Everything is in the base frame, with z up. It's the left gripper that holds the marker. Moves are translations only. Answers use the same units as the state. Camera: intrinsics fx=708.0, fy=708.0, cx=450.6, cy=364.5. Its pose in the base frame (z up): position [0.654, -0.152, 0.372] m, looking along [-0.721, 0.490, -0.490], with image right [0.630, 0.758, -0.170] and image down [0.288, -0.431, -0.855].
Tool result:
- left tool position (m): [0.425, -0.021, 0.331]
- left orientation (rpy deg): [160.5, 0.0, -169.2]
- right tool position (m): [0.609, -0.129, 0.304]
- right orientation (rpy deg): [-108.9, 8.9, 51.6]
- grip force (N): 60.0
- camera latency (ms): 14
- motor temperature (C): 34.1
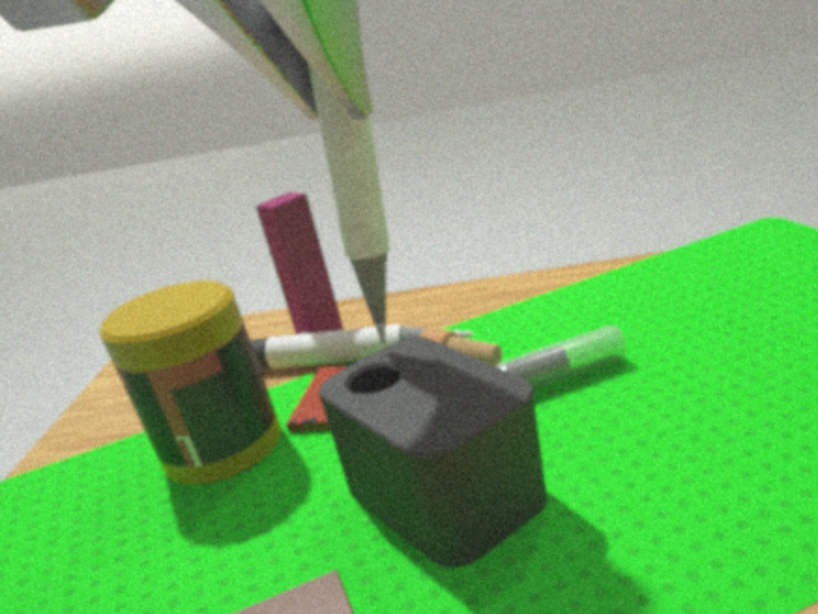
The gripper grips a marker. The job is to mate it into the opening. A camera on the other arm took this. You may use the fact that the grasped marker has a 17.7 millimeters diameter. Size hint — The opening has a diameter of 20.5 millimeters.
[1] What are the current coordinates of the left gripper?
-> [0.425, -0.021, 0.331]
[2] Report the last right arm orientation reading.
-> [-108.9, 8.9, 51.6]
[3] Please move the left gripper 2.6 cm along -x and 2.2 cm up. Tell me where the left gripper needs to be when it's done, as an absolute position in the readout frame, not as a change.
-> [0.399, -0.021, 0.353]
